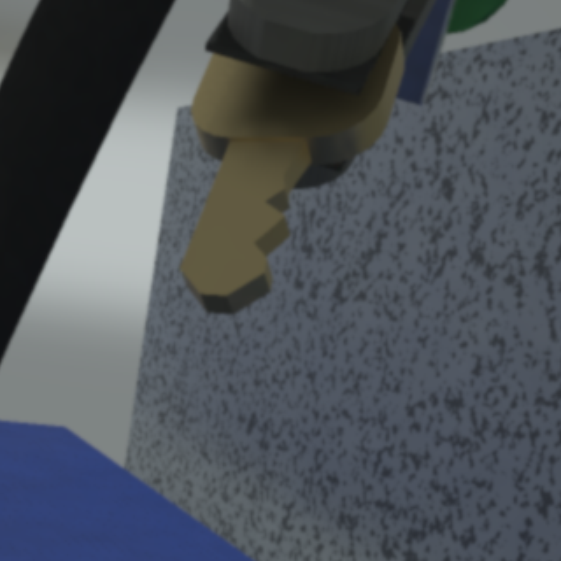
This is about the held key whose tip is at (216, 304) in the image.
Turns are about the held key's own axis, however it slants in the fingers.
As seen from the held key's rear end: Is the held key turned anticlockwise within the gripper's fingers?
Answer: no
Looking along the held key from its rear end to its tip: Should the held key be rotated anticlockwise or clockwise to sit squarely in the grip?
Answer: anticlockwise
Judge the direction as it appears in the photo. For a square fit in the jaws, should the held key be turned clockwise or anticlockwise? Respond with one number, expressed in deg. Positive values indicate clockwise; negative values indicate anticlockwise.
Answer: 18
